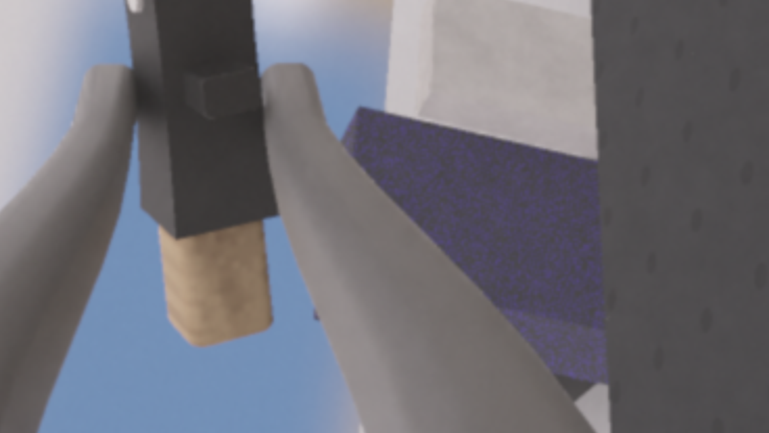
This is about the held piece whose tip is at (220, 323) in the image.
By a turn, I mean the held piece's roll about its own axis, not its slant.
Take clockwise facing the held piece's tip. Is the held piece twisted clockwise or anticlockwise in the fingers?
Clockwise
